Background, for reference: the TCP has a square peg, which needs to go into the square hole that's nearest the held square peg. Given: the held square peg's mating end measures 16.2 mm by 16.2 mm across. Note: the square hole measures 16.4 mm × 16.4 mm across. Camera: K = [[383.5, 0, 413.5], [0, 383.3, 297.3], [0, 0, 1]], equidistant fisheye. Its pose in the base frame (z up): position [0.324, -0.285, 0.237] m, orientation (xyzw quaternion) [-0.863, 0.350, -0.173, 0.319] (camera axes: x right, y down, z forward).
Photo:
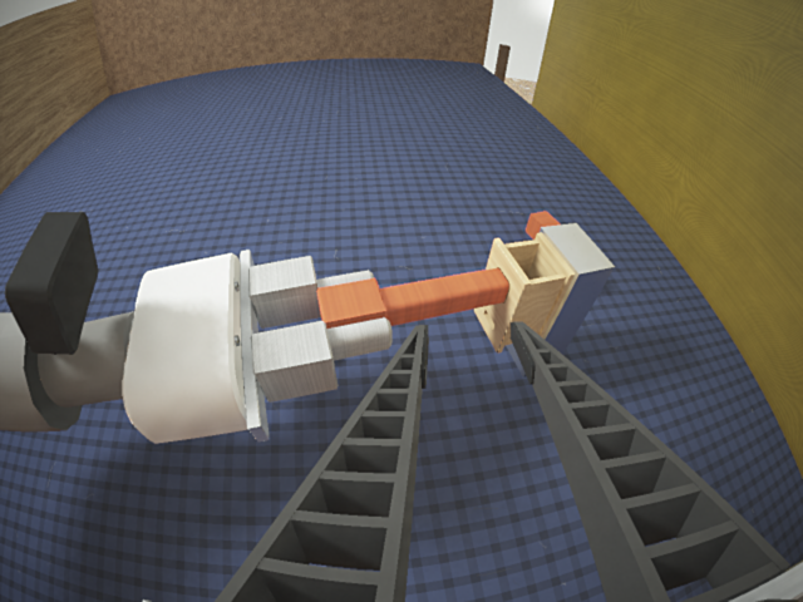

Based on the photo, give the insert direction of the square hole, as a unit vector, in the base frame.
[0.88, -0.47, 0.00]

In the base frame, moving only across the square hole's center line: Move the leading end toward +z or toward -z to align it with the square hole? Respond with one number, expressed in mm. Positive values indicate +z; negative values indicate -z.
-0.1

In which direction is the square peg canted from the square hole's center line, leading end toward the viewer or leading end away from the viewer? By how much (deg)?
0 degrees

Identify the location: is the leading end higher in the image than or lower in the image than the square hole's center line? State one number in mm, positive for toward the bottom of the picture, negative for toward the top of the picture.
-0.1
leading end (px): (500, 285)
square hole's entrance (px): (500, 285)
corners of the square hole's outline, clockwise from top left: (497, 265), (511, 285), (503, 305), (491, 285)
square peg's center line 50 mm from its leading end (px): (417, 301)
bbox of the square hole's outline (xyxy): [491, 265, 511, 305]
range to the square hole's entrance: 22.1 cm

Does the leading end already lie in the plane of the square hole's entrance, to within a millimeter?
yes
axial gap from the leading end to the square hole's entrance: 0.2 mm
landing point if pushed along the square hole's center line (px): (500, 285)
